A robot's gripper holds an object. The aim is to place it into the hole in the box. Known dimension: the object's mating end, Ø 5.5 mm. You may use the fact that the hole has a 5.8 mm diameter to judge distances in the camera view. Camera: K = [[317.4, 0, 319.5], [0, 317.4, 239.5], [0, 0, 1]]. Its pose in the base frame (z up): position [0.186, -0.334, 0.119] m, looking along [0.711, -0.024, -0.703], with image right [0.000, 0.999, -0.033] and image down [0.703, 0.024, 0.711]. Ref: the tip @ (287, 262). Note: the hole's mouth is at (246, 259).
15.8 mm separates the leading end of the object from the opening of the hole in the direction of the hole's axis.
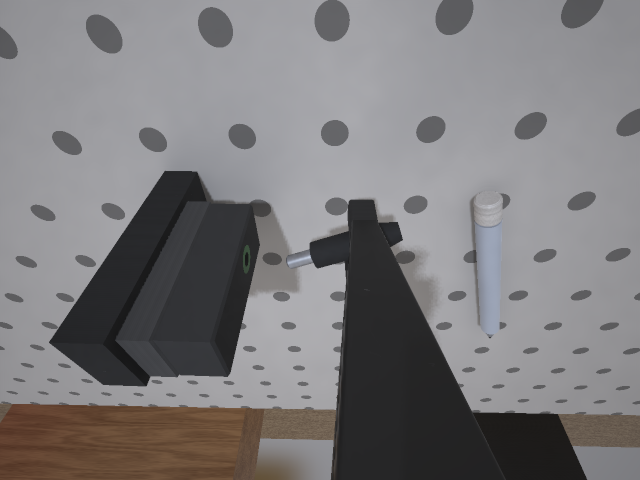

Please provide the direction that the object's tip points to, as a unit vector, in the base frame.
[0.35, -0.94, 0.07]
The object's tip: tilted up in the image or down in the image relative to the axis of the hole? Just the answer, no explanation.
down
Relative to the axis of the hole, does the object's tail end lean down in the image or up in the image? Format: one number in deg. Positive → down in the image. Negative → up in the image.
-16
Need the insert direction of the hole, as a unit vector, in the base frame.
[0.00, -1.00, 0.00]
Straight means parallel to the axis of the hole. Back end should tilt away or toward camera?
away
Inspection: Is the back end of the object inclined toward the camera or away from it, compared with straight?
The back end is inclined 13° toward the camera.
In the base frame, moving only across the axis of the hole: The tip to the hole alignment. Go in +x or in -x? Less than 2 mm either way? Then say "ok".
ok
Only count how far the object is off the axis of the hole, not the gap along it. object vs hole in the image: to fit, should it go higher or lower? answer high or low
high
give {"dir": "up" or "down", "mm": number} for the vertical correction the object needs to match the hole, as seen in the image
{"dir": "up", "mm": 0.9}
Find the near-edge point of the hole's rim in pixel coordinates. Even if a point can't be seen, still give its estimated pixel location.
(244, 259)
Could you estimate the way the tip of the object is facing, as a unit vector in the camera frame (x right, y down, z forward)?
[-0.94, 0.27, 0.22]
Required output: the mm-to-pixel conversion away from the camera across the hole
0.7
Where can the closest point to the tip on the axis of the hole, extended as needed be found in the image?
(287, 260)
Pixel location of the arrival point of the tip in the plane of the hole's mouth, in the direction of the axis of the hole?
(247, 261)
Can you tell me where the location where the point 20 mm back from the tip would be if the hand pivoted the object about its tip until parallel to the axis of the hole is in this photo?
(339, 264)
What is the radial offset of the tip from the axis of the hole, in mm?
1.5
